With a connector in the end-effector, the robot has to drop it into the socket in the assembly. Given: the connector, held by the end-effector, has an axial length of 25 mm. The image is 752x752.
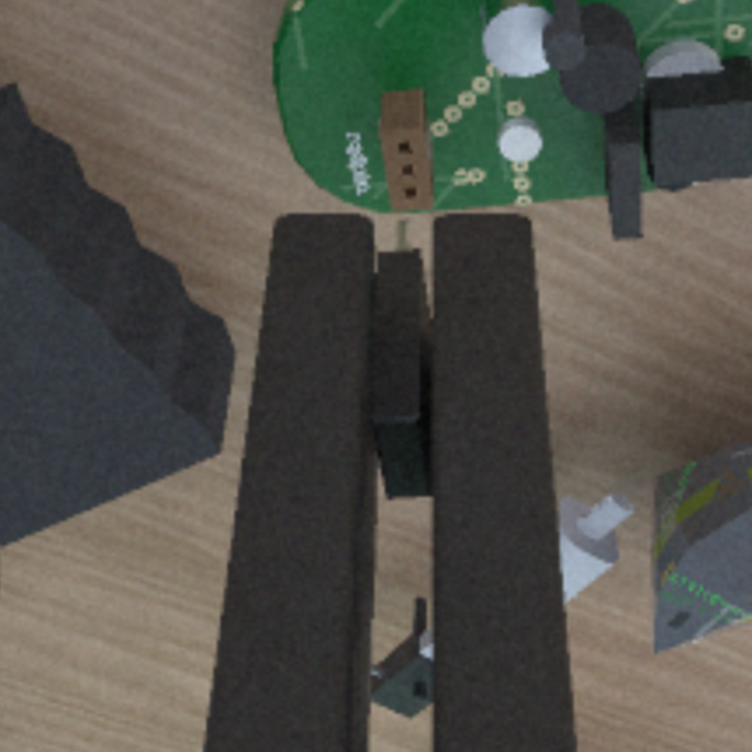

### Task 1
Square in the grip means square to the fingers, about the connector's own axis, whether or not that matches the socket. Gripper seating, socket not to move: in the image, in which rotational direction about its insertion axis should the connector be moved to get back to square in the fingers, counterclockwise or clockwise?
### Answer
Clockwise
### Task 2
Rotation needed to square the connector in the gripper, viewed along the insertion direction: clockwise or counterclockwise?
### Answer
Clockwise
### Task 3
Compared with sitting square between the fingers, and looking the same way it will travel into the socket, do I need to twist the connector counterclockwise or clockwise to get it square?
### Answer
clockwise
